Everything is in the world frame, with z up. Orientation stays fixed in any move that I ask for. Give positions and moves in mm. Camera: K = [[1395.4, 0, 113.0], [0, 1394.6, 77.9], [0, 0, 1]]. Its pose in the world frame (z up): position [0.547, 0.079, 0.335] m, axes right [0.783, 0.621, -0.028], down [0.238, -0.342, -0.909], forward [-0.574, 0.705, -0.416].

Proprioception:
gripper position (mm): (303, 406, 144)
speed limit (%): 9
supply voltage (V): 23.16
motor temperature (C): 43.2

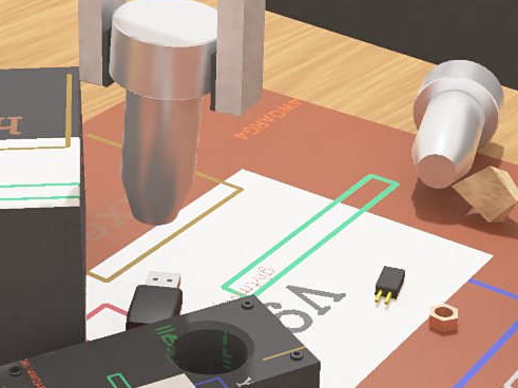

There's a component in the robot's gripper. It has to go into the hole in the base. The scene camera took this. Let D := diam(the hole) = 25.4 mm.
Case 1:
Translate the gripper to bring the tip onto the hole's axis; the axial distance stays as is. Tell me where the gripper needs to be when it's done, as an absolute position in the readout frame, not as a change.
(339, 386, 144)
